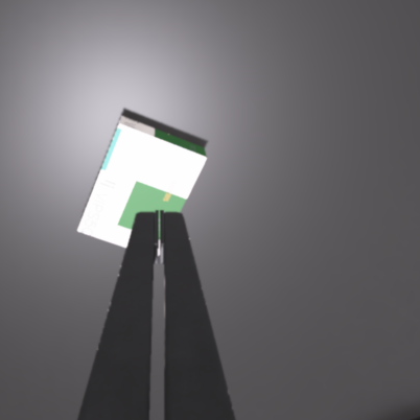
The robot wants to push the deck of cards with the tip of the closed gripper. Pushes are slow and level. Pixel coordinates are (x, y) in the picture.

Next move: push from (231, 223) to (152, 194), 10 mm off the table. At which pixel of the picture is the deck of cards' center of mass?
(140, 189)

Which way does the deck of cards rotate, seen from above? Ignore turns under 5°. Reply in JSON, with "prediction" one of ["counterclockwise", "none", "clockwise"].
{"prediction": "none"}
